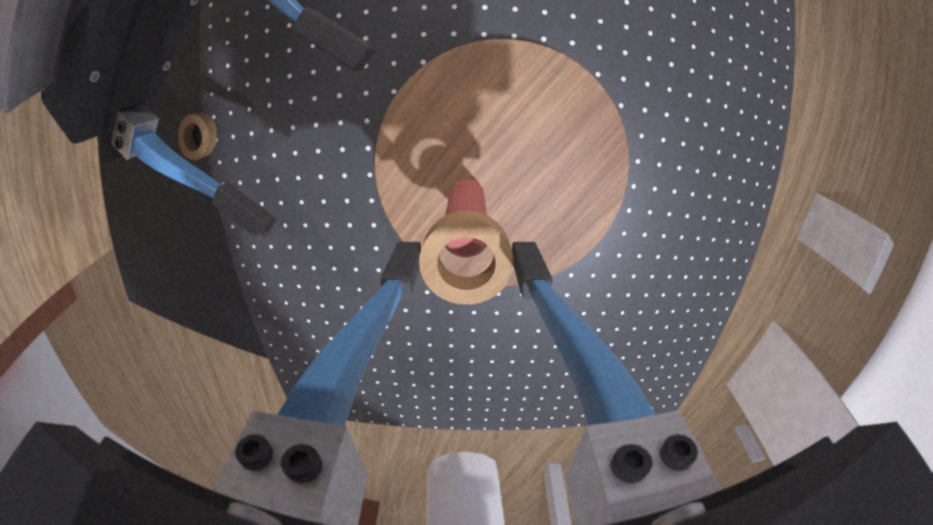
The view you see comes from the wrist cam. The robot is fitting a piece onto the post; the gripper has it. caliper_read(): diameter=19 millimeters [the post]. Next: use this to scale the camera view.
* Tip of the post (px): (465, 238)
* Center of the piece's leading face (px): (466, 252)
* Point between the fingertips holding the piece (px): (466, 250)
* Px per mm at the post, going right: 2.6
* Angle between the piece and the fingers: 0.0°
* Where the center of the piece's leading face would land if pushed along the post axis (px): (466, 241)

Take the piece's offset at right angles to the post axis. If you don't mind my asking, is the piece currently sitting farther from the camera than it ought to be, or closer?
farther

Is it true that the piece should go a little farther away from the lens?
No

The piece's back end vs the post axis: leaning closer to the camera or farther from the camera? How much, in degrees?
Closer, 2.5°
